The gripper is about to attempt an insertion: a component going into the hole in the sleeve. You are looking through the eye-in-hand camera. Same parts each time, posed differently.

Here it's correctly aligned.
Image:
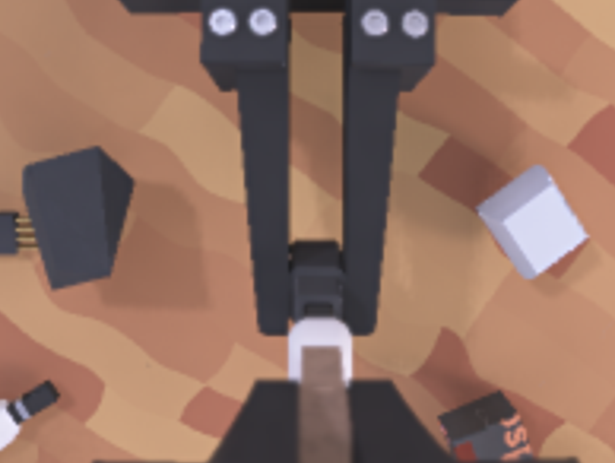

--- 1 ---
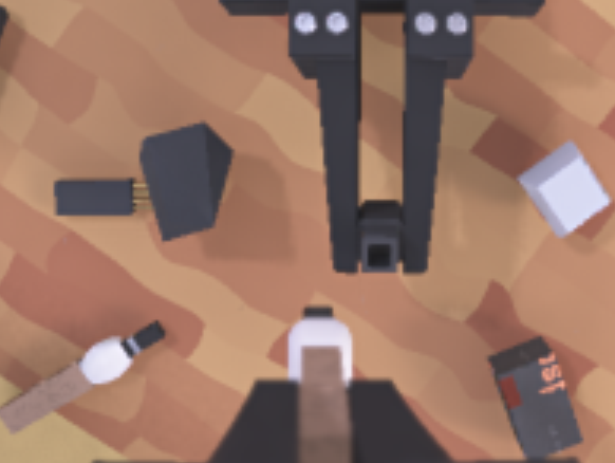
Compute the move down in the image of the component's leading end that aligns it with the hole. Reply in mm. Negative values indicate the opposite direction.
0.2
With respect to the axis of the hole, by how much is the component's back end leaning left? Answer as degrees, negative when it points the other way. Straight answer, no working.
-5
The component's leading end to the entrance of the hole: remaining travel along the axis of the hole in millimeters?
Unclear from nearly end-on: roughly 42 to 67 mm. A side view would settle it.

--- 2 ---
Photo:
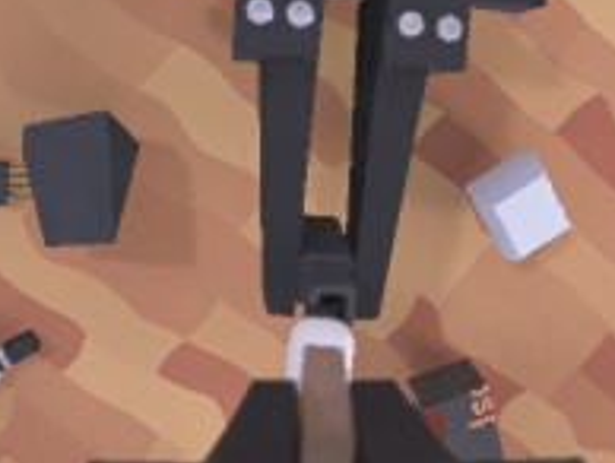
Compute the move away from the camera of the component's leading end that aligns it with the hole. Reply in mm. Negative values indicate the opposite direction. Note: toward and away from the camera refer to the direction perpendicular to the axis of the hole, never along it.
1.5
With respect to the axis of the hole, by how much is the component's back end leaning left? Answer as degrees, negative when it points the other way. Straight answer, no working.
3
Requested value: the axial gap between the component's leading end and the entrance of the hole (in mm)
7.2 mm

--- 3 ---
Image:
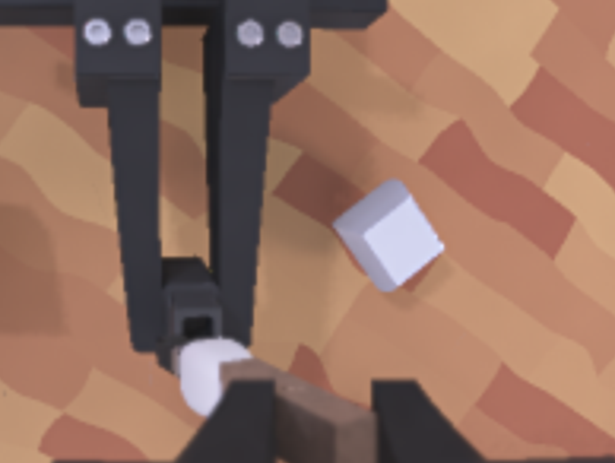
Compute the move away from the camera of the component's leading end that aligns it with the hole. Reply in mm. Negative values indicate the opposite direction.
-1.1
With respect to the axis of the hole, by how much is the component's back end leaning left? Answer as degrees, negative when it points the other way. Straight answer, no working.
-18
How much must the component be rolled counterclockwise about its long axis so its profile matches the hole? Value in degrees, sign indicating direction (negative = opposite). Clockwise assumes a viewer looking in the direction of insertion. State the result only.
-1
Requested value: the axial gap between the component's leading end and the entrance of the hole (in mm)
2.5 mm
